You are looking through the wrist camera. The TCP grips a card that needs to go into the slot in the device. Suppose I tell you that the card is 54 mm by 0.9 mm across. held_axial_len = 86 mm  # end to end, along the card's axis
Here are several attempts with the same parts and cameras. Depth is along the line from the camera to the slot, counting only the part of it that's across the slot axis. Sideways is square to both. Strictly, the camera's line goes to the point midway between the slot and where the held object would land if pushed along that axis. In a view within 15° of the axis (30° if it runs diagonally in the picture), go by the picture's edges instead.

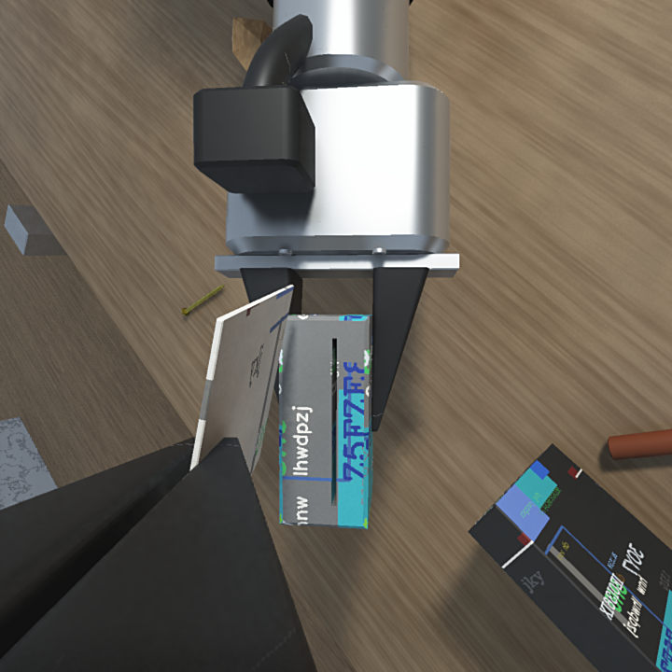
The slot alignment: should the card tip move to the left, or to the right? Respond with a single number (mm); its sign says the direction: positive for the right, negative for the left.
+17
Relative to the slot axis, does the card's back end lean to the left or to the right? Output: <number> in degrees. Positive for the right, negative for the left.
+5
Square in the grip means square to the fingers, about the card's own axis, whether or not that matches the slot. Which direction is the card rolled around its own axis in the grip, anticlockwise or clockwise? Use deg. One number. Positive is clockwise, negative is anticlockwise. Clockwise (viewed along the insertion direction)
+12
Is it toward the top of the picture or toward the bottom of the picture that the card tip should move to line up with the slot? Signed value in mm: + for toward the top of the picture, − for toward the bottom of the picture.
-17
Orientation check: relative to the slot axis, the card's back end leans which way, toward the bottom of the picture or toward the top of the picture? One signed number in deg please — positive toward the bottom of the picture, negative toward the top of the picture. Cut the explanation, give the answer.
+5

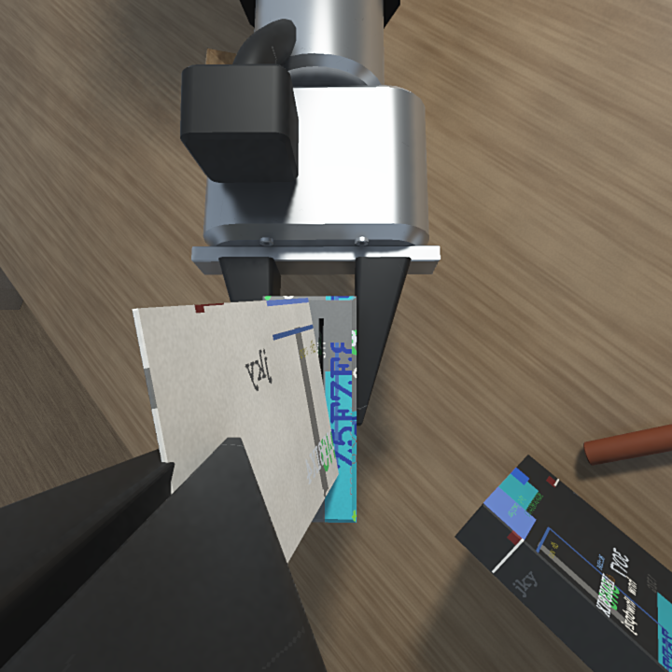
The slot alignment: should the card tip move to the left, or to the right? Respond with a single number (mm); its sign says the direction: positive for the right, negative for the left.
-1
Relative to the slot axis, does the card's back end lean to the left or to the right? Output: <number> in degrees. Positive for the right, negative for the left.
-11
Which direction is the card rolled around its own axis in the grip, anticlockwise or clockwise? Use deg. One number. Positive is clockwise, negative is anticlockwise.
-10
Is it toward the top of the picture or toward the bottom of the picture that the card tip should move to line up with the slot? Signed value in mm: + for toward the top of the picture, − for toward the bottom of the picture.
-6
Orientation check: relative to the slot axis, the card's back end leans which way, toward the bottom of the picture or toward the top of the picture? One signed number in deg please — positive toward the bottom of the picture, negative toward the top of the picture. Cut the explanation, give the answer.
+9

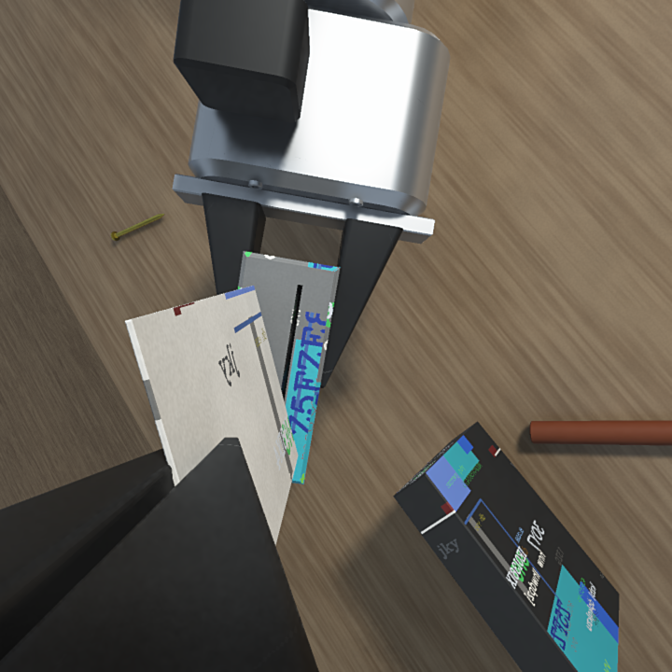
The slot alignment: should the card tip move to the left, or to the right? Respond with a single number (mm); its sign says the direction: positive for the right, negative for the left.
+3
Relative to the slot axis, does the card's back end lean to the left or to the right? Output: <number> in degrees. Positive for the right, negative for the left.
-3
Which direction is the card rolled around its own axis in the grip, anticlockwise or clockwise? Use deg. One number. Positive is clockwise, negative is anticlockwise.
-13
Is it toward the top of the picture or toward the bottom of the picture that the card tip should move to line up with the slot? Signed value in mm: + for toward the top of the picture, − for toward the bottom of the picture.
-1
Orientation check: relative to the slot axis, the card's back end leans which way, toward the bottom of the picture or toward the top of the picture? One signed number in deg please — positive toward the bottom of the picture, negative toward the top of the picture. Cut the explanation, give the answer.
+1

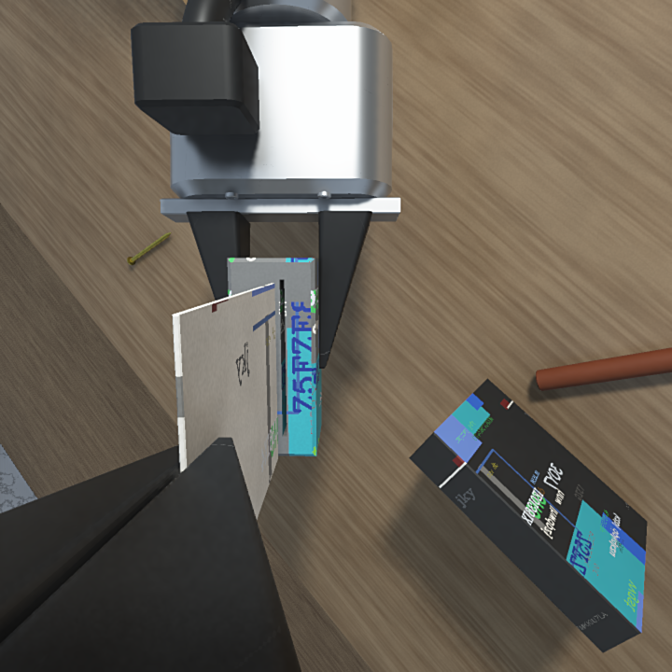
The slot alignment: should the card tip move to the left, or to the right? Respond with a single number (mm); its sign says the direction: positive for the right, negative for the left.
0
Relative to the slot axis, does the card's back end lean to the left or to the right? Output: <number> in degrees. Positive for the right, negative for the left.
0
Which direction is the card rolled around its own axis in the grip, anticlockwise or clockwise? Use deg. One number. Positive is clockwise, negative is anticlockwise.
0
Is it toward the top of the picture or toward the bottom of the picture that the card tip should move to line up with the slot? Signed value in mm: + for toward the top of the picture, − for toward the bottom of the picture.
0
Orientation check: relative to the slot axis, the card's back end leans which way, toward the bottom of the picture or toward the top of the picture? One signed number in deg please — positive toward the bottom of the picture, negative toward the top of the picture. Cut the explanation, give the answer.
0

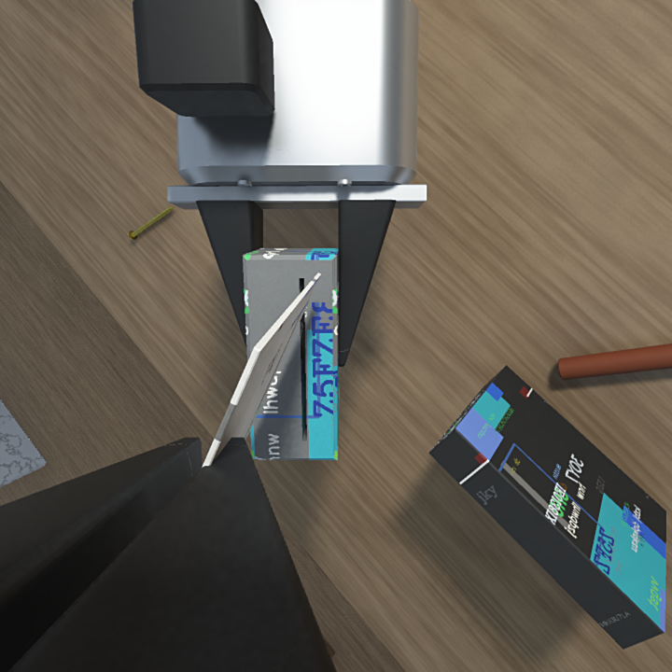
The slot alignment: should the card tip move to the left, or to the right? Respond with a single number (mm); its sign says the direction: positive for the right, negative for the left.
+7
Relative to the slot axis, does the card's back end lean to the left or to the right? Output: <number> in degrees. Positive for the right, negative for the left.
-2
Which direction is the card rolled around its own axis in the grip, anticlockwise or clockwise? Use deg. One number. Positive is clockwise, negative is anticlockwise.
+25
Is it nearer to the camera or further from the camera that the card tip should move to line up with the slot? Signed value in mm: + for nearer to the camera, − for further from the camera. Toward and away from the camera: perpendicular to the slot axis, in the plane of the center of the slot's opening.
-3
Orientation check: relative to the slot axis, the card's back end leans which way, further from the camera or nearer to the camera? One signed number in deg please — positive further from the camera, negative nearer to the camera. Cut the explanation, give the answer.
+1

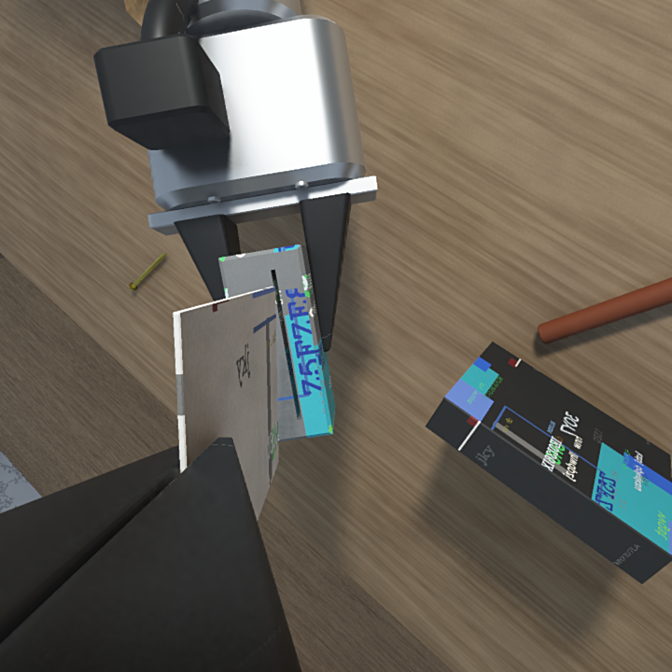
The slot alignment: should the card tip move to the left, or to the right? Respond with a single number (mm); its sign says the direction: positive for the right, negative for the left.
0
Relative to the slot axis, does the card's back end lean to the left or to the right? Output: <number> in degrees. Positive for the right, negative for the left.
0
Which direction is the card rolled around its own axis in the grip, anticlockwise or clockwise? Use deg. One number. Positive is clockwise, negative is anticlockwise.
0
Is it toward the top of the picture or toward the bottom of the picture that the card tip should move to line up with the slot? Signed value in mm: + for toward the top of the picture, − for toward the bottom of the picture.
+4
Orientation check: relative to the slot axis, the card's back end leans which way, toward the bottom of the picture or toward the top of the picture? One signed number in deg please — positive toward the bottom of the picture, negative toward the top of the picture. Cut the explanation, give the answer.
-1

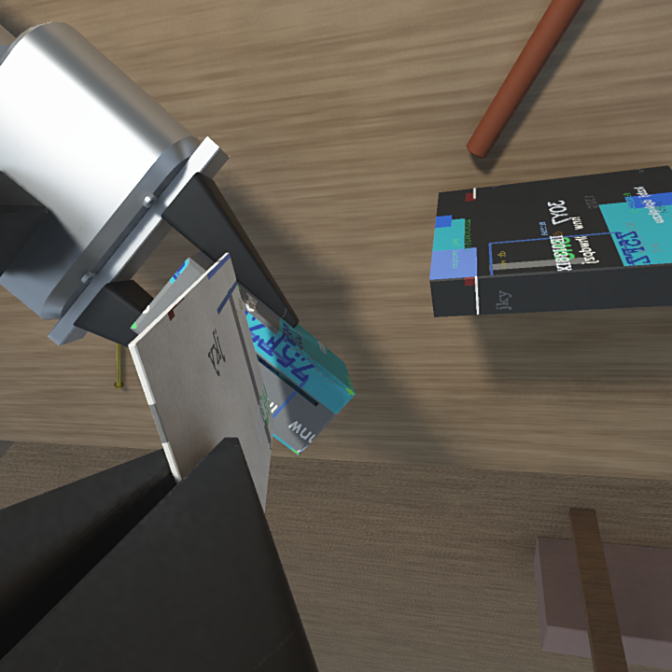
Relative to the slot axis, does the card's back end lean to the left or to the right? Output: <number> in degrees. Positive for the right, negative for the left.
-1
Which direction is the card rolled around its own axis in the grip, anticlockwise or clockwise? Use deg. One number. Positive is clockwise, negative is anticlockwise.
-11
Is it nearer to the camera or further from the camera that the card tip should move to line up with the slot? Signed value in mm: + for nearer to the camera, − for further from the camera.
-7
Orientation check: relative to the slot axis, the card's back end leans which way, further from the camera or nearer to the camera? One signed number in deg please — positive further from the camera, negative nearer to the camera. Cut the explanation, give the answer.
+3

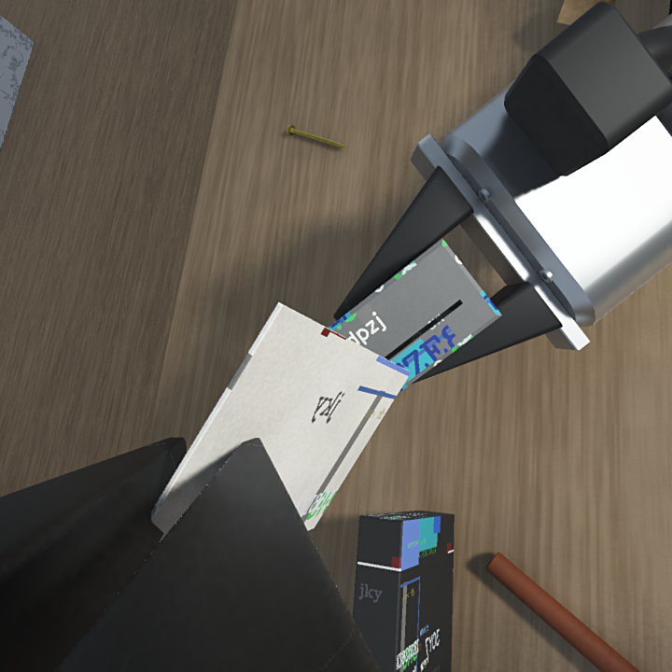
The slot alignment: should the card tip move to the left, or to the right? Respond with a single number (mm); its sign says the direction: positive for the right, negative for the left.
+8
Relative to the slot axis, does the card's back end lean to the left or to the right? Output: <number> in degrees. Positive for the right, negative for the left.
-16
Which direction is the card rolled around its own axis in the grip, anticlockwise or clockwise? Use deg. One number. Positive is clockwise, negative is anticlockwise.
+34
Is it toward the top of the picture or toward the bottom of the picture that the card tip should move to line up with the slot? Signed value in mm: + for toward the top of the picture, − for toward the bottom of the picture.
+26
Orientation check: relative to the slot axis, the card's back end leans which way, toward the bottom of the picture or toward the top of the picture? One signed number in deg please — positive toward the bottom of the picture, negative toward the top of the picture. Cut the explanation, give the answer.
-15
